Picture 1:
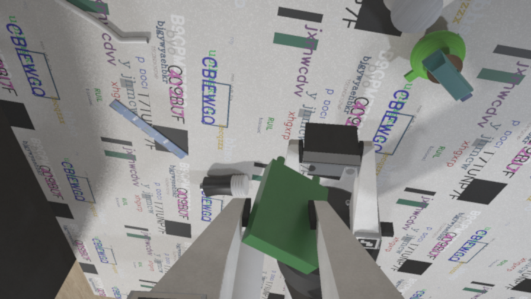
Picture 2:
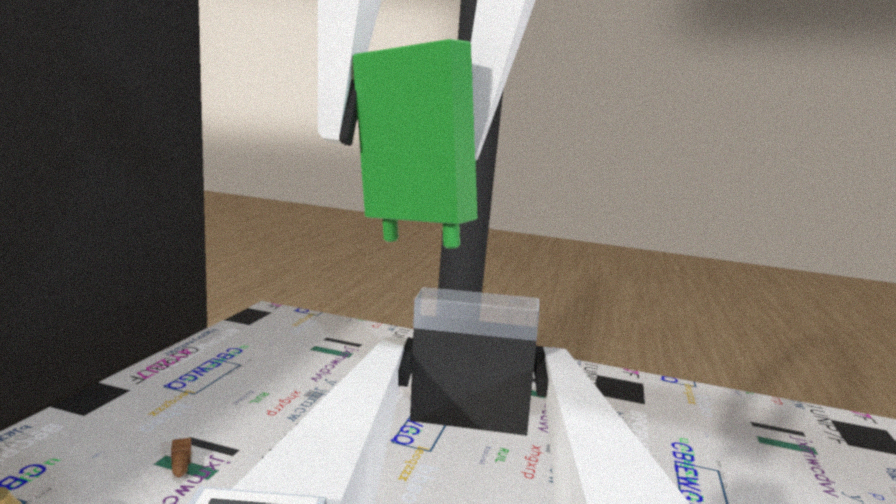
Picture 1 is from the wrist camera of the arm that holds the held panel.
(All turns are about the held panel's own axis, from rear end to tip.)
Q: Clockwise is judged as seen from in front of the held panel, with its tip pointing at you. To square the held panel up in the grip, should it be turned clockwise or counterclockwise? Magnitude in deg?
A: Clockwise, 28°
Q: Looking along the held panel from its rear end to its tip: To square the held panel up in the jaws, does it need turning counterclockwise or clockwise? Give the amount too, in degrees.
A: Counterclockwise, 28°
